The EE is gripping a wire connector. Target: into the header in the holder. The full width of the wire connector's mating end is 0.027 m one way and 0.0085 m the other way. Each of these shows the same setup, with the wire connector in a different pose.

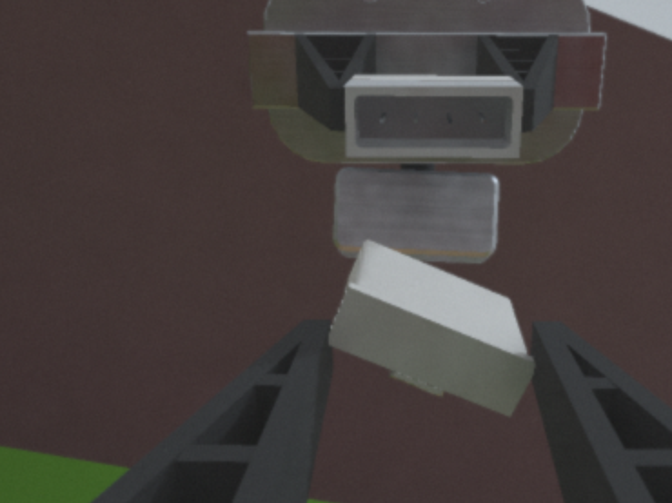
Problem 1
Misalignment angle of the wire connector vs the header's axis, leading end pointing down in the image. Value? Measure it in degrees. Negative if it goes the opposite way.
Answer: 0

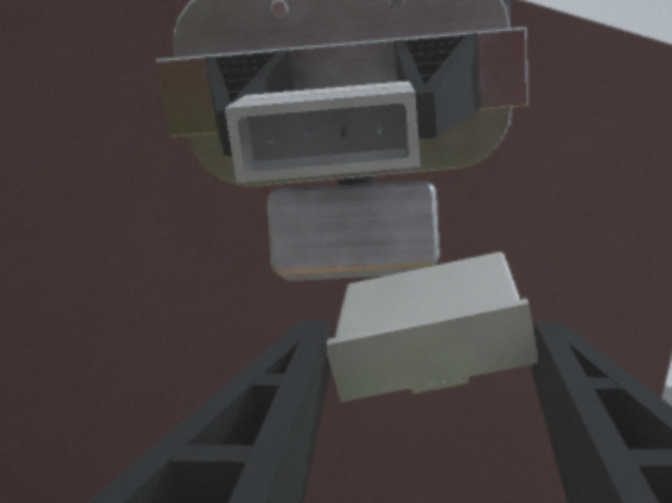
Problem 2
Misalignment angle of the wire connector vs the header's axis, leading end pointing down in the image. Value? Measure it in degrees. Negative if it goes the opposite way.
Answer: 0

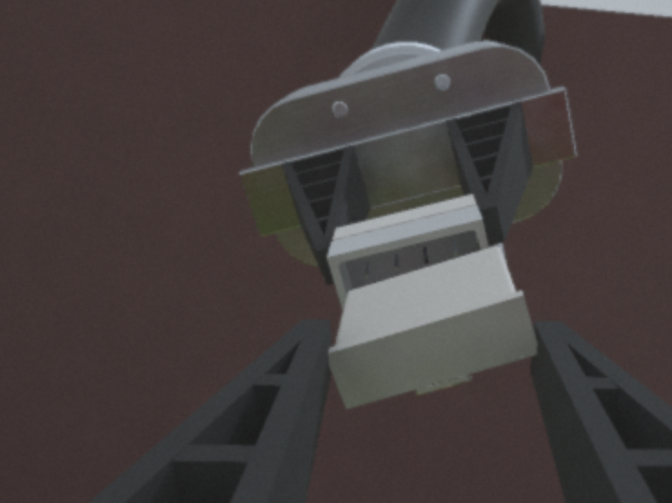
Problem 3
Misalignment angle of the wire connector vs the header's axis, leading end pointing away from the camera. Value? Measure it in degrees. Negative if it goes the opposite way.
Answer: 0

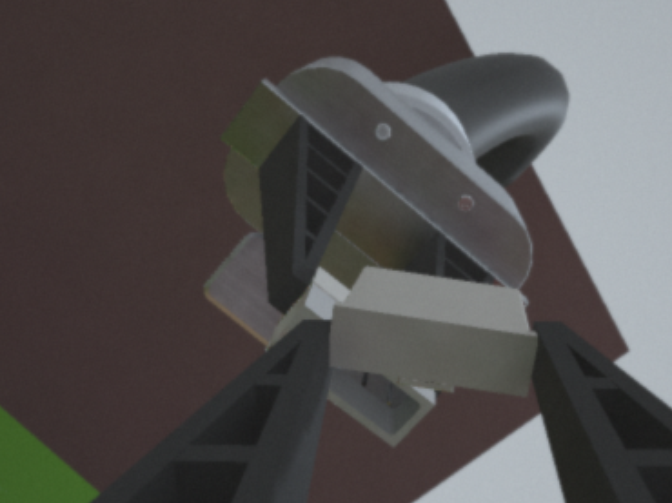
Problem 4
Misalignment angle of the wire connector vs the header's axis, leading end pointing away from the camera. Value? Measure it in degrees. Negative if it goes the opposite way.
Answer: 4

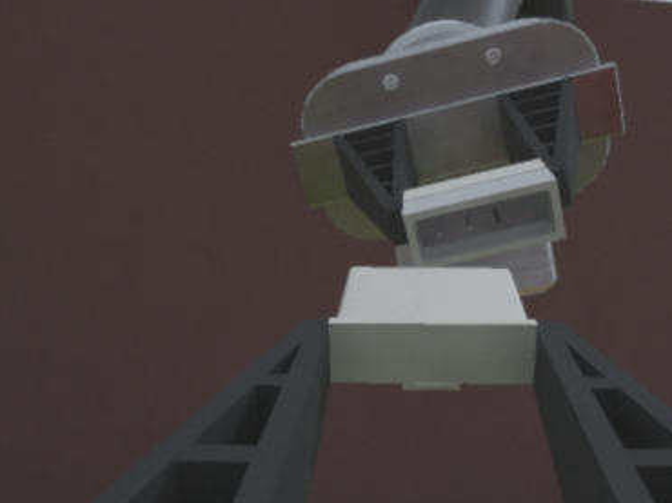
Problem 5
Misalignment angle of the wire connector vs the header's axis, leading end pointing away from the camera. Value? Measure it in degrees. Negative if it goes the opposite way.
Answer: 0

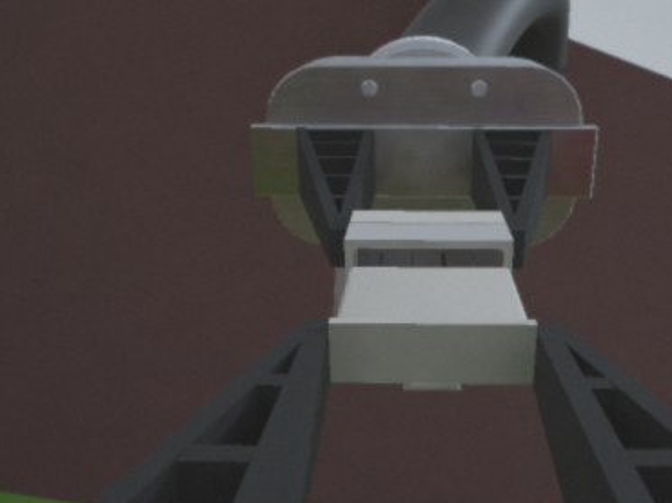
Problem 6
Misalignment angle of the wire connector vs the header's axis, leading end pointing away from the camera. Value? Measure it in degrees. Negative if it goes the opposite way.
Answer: 0

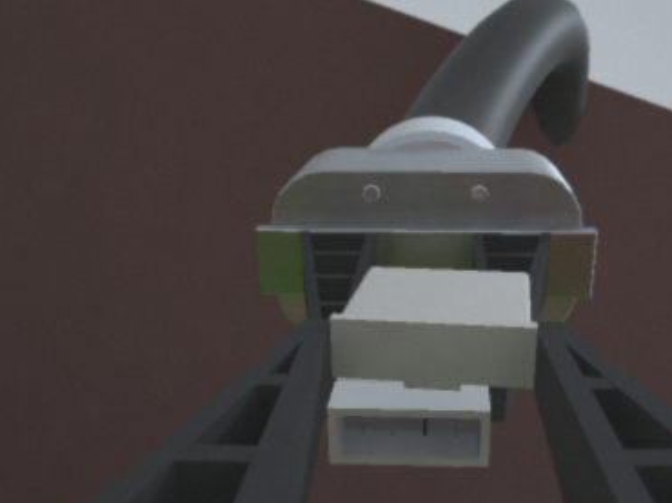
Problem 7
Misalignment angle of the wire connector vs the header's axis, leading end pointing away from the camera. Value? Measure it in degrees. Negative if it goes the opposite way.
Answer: 0

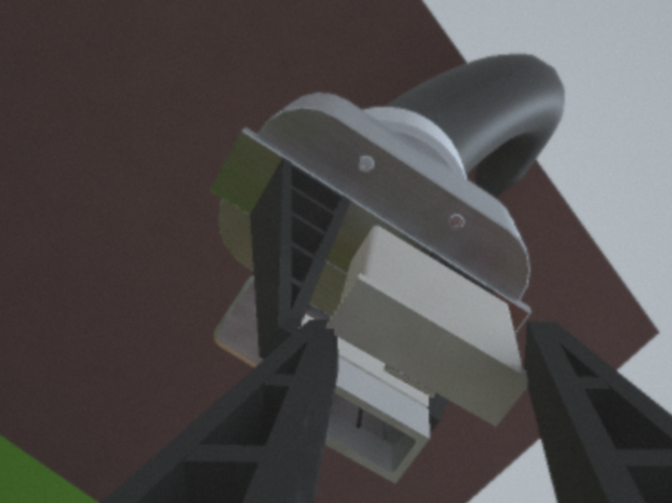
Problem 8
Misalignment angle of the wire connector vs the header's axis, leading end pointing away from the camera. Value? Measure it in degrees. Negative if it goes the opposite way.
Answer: -3
